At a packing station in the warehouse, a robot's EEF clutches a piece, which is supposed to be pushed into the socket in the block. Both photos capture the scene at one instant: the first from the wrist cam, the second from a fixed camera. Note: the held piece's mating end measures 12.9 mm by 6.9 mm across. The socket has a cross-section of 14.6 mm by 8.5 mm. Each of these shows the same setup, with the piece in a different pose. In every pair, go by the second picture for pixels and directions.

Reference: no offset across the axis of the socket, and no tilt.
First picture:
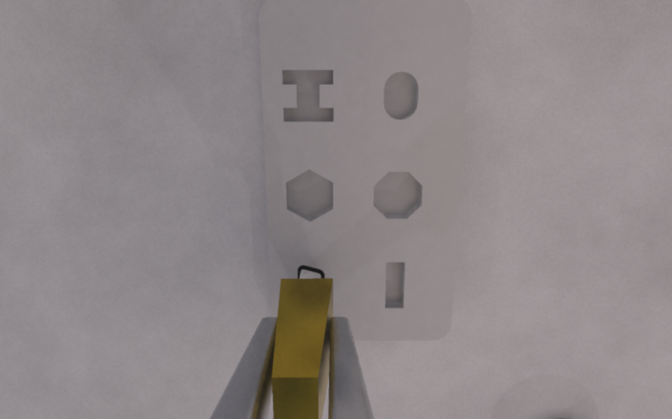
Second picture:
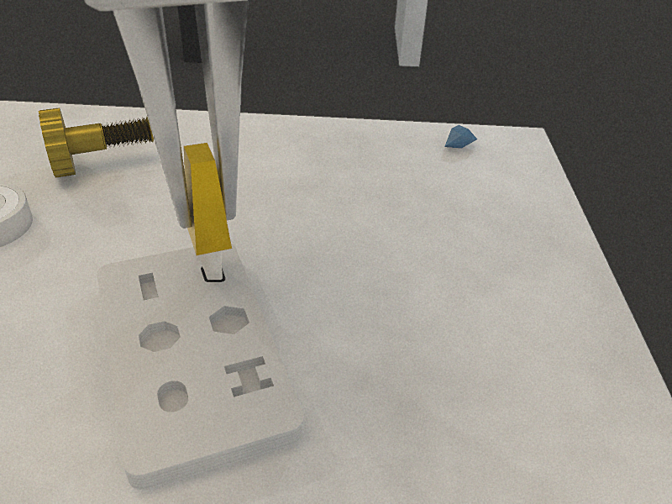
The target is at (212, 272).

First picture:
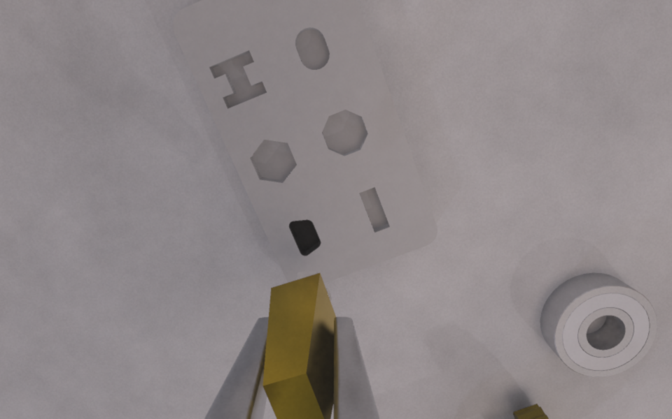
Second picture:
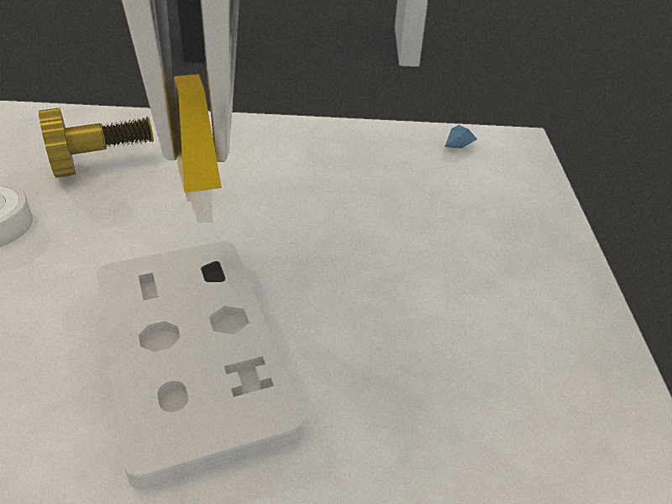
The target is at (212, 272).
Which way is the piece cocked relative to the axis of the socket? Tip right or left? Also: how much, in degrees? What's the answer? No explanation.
0°
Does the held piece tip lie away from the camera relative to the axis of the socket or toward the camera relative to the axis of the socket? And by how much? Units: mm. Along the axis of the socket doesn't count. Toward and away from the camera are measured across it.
away, 10.8 mm
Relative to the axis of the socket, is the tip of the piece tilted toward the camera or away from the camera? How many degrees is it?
0°

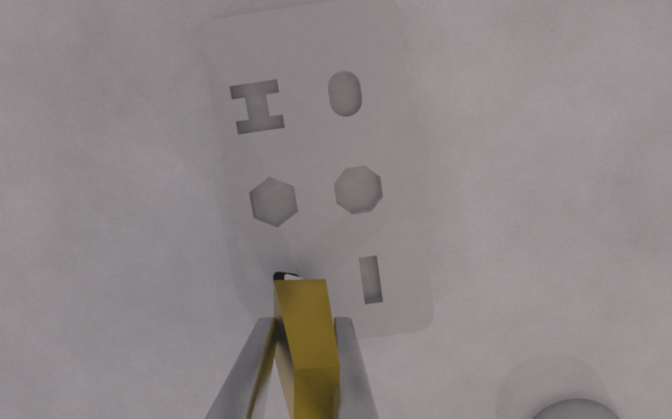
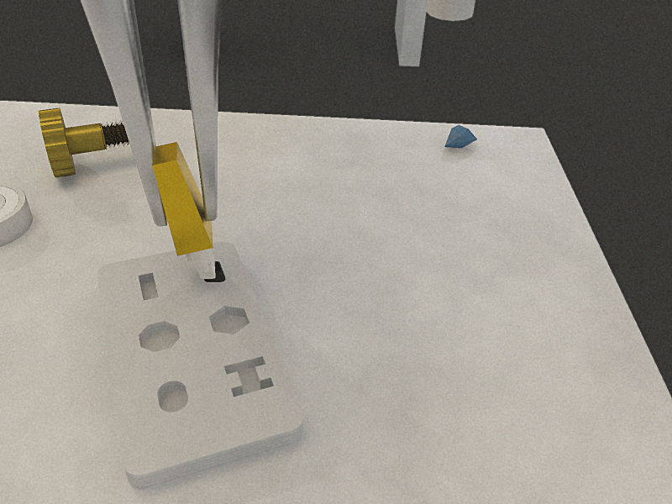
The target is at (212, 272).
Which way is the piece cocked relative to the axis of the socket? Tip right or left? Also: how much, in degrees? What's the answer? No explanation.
right, 10°
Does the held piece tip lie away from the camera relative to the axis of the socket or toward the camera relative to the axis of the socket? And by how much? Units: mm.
toward, 0.8 mm

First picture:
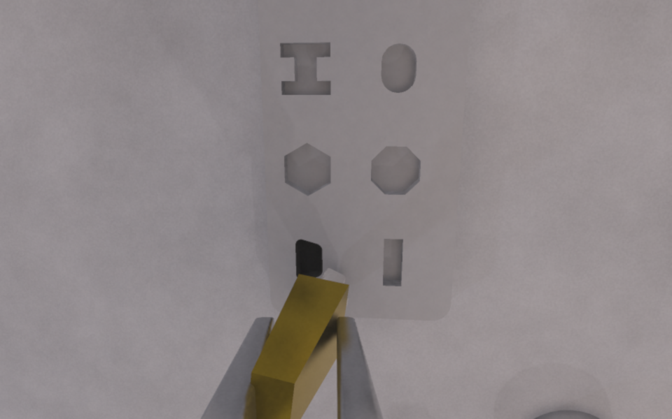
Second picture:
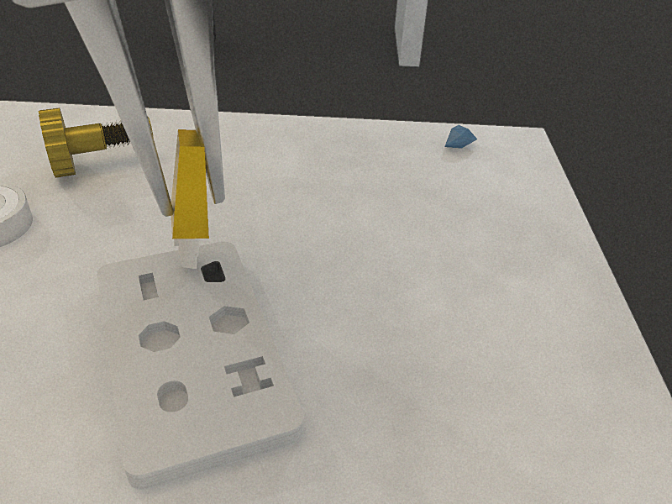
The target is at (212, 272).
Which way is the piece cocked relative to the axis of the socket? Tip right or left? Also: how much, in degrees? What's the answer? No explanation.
left, 7°
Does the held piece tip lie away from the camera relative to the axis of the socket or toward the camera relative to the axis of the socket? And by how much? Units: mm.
away, 6.8 mm
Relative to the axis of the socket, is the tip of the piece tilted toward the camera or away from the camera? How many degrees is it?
toward, 1°
